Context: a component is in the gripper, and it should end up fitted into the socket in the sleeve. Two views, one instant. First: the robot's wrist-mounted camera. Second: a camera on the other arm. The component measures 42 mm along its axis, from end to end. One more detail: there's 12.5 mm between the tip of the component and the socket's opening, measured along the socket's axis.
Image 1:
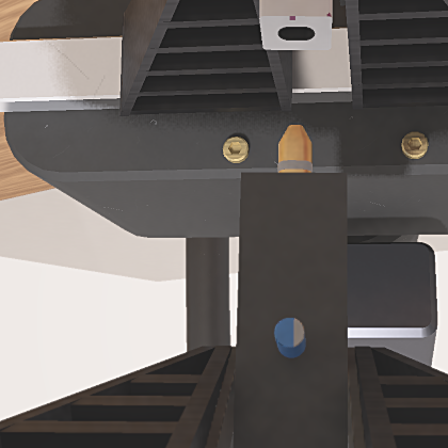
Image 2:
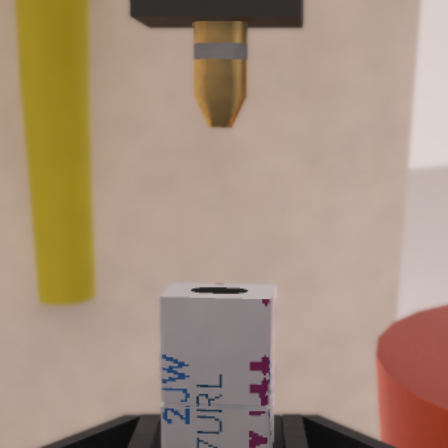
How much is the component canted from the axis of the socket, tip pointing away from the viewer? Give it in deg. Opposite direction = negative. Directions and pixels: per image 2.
0
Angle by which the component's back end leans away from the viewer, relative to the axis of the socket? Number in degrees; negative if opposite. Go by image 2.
0
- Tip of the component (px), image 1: (295, 127)
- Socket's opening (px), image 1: (296, 33)
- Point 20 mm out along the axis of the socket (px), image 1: (294, 185)
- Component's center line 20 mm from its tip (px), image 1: (293, 288)
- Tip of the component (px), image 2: (220, 127)
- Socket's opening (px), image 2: (219, 290)
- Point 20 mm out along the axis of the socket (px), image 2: (219, 21)
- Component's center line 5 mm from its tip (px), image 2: (220, 57)
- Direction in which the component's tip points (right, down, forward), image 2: [-0.01, 0.96, 0.28]
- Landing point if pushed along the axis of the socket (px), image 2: (220, 290)
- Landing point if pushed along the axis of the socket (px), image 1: (296, 33)
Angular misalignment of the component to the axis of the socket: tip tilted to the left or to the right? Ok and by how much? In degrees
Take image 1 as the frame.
0°
